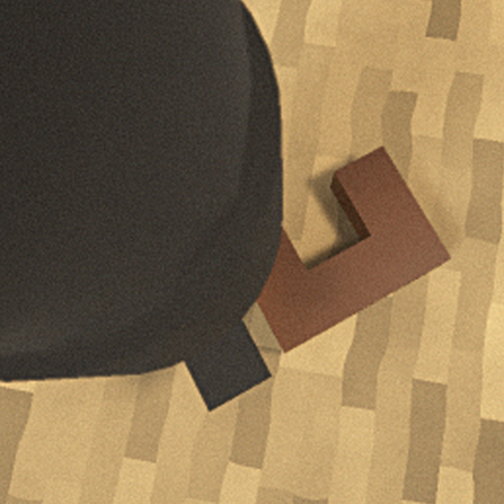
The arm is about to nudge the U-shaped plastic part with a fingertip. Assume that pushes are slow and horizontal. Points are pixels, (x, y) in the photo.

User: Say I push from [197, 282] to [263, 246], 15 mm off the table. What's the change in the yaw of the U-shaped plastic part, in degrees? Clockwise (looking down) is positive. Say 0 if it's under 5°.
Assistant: 10
